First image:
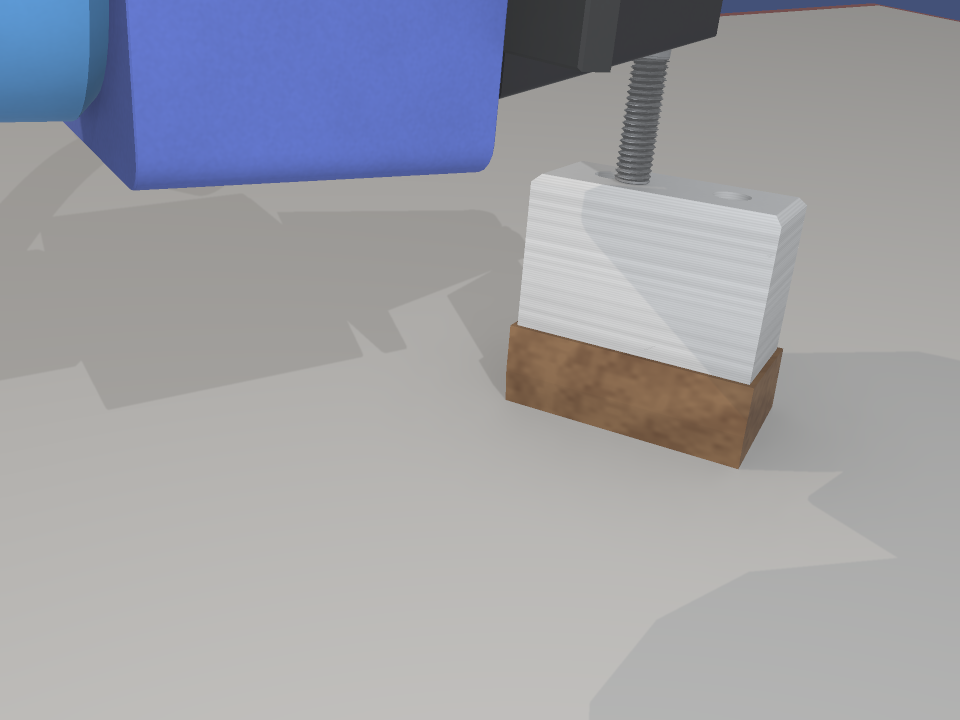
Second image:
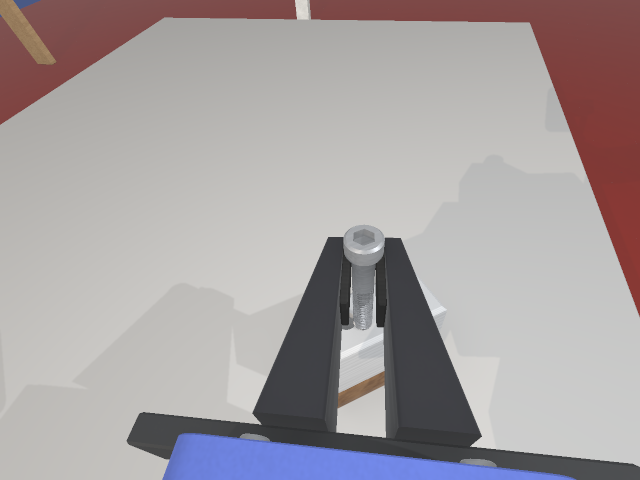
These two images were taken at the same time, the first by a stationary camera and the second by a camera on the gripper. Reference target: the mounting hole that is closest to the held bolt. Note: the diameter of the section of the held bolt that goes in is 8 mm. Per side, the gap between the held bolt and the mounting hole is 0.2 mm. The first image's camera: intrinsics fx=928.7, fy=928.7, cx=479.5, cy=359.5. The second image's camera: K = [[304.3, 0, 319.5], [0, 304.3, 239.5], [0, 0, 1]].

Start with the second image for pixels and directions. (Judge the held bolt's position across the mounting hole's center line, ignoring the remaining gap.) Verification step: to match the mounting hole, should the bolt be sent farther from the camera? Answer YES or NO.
YES
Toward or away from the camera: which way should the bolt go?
Away from the camera
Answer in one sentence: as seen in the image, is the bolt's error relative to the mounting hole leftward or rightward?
Its error is rightward.
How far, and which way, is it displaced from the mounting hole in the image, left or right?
6.7 mm right
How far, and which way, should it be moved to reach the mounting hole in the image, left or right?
6.7 mm left
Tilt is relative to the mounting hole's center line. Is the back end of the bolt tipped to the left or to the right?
right
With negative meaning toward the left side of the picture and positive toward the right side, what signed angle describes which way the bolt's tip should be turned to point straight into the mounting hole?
+2°
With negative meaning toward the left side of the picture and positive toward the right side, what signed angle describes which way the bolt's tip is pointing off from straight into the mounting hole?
-2°
